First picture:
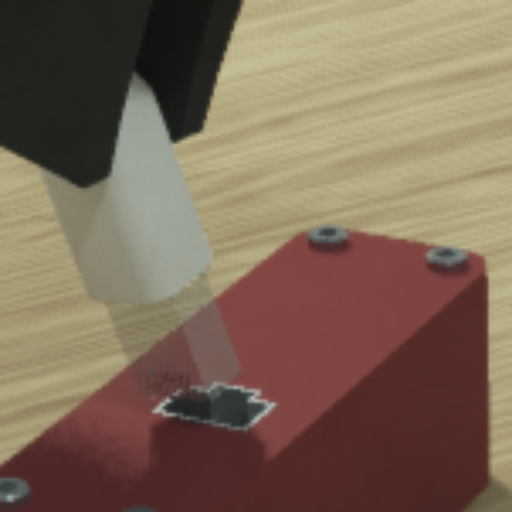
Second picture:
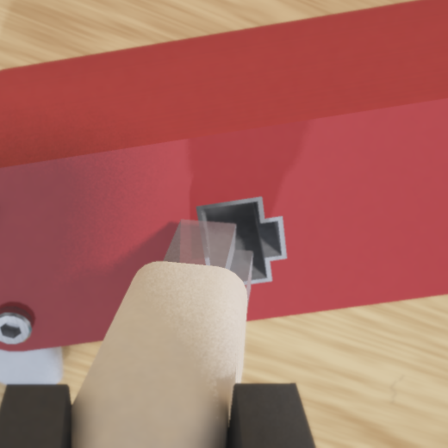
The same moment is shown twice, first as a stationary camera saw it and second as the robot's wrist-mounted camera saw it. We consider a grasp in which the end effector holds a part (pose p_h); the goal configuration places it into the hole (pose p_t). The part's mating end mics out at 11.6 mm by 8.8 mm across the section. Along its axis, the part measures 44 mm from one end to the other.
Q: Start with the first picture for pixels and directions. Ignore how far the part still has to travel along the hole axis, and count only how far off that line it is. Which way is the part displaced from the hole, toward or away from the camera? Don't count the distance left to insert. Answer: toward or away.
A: toward
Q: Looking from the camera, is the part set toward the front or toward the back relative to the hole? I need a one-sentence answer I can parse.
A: It is set toward the front.
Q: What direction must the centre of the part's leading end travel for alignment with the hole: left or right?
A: right
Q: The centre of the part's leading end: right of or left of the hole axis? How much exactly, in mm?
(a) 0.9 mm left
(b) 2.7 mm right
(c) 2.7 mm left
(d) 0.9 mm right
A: c
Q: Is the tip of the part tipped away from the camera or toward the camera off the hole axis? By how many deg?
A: away, 1.0°
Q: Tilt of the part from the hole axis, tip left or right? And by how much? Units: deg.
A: right, 16.0°
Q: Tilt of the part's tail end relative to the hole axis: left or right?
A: left
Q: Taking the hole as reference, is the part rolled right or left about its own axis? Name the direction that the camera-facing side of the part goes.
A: left
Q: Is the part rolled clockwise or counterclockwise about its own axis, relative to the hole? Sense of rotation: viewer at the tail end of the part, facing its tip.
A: clockwise
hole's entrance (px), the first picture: (214, 408)
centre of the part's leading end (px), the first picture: (191, 385)
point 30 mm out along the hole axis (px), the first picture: (203, 182)
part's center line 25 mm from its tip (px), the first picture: (124, 207)
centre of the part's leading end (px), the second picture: (206, 264)
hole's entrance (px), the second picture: (235, 244)
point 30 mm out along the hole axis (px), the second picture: (264, 427)
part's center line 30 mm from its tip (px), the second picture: (163, 407)
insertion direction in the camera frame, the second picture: [0.00, -0.53, 0.85]
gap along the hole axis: 4.6 mm
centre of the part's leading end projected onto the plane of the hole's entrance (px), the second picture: (204, 243)
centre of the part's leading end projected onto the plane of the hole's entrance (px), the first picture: (193, 419)
